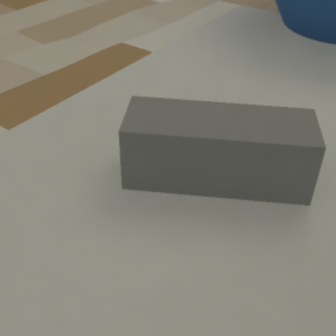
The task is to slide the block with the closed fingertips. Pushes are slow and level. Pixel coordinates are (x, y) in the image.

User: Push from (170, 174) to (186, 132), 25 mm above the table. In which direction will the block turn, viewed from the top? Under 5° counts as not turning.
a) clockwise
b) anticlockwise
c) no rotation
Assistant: a

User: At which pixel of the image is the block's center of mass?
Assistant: (218, 149)

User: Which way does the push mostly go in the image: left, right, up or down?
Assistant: up
